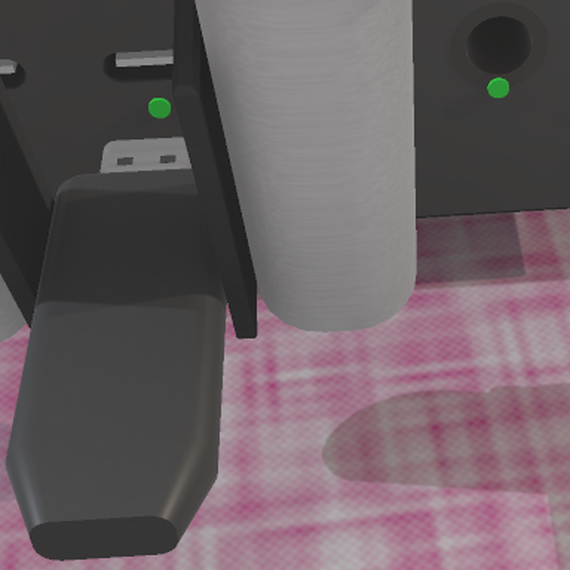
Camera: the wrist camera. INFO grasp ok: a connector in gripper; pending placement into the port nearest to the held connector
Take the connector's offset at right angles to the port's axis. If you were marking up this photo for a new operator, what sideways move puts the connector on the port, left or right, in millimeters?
Left, 1 mm
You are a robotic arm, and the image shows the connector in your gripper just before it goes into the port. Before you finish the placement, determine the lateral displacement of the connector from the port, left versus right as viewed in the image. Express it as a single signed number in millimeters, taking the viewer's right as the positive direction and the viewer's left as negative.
+1 mm
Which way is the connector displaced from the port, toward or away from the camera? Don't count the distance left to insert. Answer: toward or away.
away
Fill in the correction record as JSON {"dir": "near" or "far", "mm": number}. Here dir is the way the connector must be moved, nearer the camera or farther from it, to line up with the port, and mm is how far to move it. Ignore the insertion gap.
{"dir": "near", "mm": 3}
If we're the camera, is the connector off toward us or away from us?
away from us
